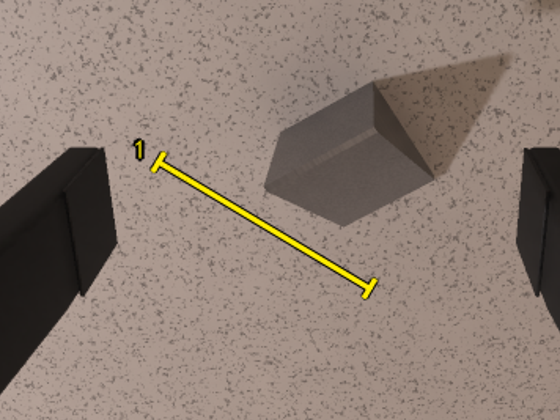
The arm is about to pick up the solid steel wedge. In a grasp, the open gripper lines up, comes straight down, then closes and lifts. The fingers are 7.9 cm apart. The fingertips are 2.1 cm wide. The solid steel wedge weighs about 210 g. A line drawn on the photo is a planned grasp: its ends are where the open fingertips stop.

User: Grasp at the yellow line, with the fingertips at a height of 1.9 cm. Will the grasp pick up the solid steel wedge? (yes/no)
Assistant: no
